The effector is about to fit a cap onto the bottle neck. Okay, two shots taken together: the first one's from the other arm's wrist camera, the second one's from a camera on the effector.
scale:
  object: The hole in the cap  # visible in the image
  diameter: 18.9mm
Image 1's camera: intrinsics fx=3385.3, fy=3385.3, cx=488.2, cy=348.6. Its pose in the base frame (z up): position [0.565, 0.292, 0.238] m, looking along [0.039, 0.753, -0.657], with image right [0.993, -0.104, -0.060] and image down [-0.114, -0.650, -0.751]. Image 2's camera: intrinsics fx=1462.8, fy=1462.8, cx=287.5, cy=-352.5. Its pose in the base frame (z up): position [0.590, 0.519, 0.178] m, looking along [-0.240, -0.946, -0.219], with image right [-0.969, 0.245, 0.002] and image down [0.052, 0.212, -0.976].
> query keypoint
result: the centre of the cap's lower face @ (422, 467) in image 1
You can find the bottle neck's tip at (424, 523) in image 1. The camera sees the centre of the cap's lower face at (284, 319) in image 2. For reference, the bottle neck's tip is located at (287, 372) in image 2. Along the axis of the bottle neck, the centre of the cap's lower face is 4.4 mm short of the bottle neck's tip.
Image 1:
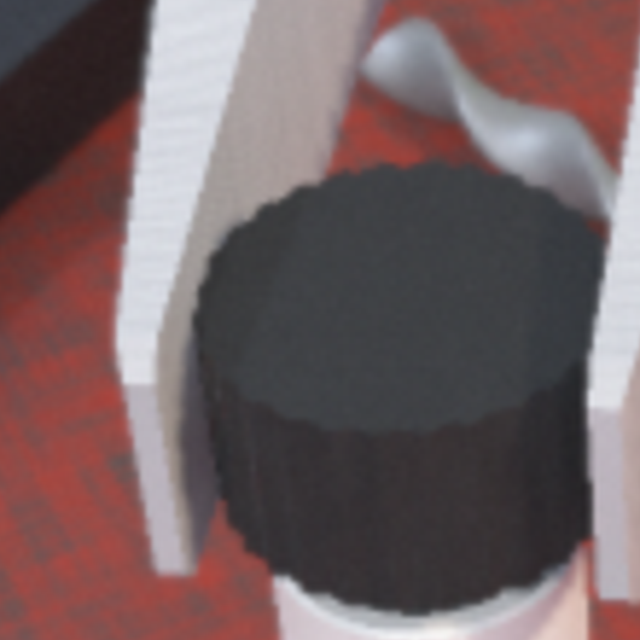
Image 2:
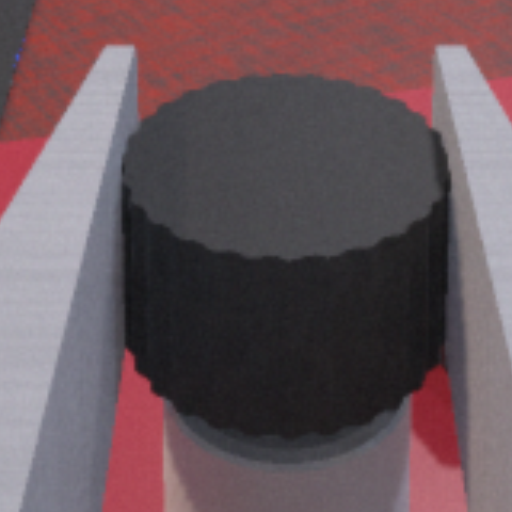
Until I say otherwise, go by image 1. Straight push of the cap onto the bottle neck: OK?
Yes. It's lined up and straight, so guide it straight on.
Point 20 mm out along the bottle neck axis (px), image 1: (397, 251)
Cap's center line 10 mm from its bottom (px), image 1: (408, 332)
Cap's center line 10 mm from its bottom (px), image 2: (285, 193)
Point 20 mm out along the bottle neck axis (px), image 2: (287, 119)
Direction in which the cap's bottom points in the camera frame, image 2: [0.00, 0.97, 0.22]
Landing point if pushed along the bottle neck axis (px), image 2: (284, 372)
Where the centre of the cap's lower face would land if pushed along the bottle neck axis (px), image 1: (427, 523)
